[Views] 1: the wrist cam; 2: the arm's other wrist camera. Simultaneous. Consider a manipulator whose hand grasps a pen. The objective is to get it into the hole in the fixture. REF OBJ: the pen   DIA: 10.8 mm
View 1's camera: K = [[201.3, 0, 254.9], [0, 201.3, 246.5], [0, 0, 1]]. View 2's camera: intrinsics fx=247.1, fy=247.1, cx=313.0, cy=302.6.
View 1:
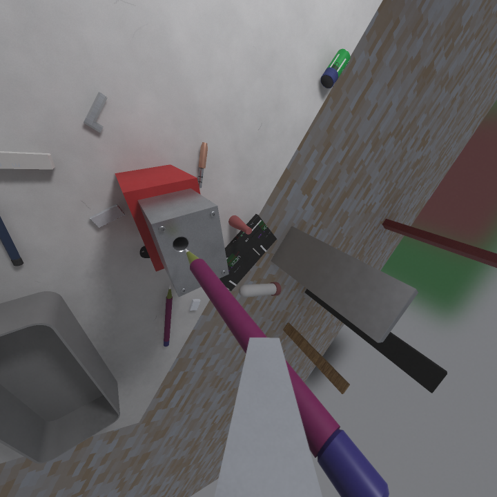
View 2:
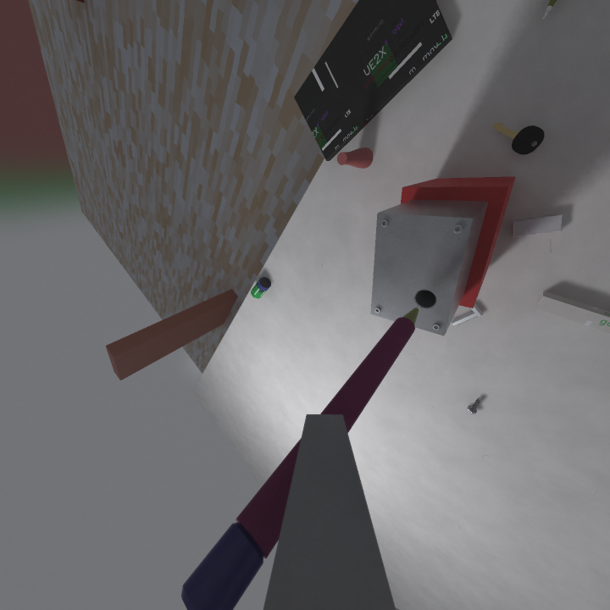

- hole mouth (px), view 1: (180, 244)
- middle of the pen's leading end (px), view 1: (185, 249)
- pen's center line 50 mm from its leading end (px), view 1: (213, 286)
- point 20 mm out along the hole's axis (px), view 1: (189, 255)
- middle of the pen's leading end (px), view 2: (419, 305)
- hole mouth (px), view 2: (425, 299)
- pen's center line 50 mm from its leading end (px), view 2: (385, 352)
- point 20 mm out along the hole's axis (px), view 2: (415, 313)
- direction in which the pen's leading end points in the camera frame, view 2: [0.60, -0.42, 0.68]
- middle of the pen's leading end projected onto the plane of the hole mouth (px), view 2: (424, 299)
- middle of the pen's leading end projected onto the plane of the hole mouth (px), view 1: (181, 244)
